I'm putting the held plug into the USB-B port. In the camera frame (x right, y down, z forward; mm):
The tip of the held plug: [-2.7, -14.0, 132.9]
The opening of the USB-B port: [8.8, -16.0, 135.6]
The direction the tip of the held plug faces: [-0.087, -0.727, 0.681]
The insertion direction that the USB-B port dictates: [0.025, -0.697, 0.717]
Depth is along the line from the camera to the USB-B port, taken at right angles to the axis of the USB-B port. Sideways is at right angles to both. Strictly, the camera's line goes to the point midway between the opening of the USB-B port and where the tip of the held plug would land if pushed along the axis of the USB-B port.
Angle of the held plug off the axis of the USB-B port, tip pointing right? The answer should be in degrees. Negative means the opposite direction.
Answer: -6
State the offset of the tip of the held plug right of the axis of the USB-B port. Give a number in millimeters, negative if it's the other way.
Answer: -11
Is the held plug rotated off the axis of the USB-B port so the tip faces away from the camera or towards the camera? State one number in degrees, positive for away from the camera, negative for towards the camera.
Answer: -3
